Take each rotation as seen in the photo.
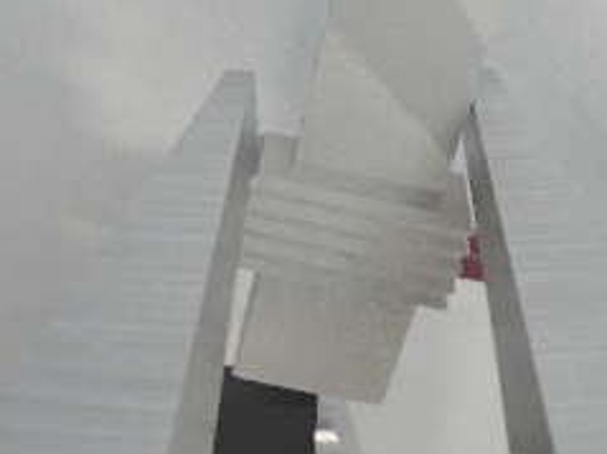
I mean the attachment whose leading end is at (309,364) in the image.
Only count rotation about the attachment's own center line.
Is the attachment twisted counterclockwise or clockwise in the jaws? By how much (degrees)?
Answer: clockwise, 1°
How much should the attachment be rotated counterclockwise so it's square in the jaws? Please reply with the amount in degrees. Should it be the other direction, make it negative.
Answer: 1
